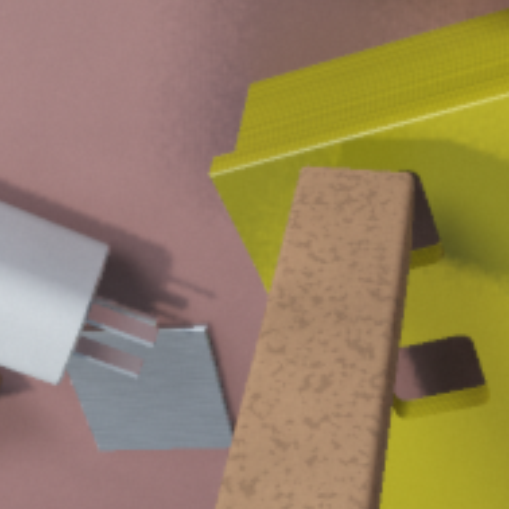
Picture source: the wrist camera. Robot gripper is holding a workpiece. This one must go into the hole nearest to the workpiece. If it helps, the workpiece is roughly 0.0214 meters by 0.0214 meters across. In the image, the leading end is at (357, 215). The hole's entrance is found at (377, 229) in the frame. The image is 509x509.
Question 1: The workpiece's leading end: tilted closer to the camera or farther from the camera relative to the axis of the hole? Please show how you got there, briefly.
If it were straight, the workpiece would be seen about 35° from end-on
It's seen about 39° from end-on
Its rear end leans 39 - 35 = 4° farther from the camera, so its leading end points closer to the camera
Answer: closer

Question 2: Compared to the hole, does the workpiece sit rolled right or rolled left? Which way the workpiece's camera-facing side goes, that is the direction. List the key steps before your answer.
Across its leading end, its midline runs from (302, 212) to (412, 219)
Matched to the hole, that would run from (306, 225) to (410, 205)
So it's rolled about 18° right
Answer: right

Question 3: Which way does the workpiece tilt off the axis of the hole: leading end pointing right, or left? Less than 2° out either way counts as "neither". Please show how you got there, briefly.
Leading end at (357, 215)
50 mm back along its center line: (321, 410)
If it were straight, that would be at (345, 400)
The difference has a component of 23.7 px left
At about 6.25 px/mm, that's 23.7 / 6.25 = 3.8 mm
Its rear end leans asin(3.8 / 50) = 4° that way, so its leading end points right
Answer: right

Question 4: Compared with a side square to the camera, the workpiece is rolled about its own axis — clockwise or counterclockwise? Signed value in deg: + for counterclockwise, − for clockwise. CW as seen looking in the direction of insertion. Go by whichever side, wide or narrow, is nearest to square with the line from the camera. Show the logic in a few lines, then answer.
Across its leading end, its midline runs from (302, 212) to (412, 219)
Square to the camera, that would run from (302, 205) to (411, 226)
So it's rolled about 9° counterclockwise
Answer: 9

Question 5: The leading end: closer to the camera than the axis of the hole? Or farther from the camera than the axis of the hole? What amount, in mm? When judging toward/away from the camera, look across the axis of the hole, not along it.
closer, 12.6 mm

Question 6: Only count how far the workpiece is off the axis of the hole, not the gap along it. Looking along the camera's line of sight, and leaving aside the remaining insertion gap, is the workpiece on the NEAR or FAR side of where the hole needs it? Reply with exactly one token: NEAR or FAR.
NEAR
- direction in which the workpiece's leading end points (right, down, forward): [0.11, -0.76, 0.64]
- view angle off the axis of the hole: 36°
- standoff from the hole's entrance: 13.4 mm
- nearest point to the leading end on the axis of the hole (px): (375, 268)
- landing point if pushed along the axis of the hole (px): (359, 177)
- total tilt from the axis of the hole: 5°
